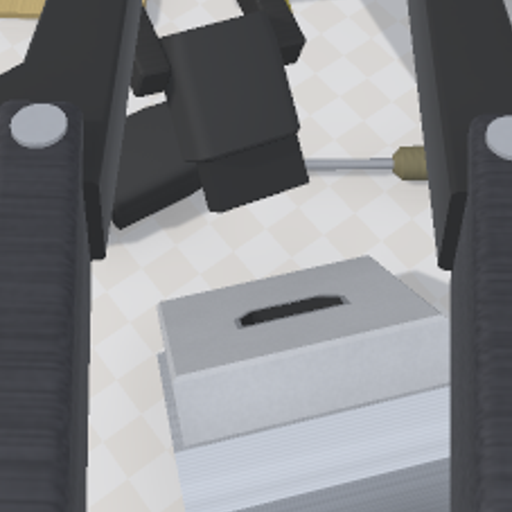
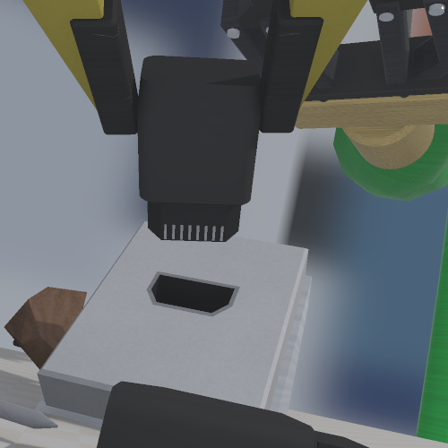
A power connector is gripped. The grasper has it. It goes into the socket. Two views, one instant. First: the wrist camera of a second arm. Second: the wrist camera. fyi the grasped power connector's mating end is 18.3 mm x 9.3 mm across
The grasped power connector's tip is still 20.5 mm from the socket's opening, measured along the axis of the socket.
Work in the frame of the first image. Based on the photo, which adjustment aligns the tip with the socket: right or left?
right
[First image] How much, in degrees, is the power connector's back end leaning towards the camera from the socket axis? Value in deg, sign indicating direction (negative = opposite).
0
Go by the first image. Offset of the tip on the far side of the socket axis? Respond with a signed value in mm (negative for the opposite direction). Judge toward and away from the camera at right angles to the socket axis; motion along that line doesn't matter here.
2.5
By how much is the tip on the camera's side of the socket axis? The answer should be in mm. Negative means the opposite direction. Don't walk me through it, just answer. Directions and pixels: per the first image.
-2.5
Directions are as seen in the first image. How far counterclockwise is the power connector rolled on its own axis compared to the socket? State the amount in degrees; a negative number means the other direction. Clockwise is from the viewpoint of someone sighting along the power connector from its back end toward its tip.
18
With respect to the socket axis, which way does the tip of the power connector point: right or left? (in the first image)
right
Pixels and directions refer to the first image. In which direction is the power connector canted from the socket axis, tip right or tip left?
right
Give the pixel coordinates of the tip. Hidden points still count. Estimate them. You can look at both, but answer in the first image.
(255, 197)
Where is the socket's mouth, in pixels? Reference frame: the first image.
(290, 309)
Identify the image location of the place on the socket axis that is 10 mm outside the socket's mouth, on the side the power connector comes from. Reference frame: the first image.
(279, 254)
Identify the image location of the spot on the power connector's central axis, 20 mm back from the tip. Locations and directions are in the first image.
(227, 90)
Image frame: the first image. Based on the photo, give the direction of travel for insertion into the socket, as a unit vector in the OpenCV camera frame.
[0.19, 0.98, -0.02]
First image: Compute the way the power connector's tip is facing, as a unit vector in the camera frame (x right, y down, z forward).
[0.26, 0.97, -0.02]
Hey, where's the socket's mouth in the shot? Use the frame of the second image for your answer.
(190, 294)
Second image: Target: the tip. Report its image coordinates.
(193, 227)
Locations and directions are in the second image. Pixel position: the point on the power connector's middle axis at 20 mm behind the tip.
(197, 138)
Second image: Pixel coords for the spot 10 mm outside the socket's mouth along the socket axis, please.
(189, 259)
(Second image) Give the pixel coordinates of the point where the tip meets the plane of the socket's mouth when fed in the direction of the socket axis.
(195, 303)
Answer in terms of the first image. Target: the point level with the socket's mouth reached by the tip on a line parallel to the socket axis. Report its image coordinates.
(277, 308)
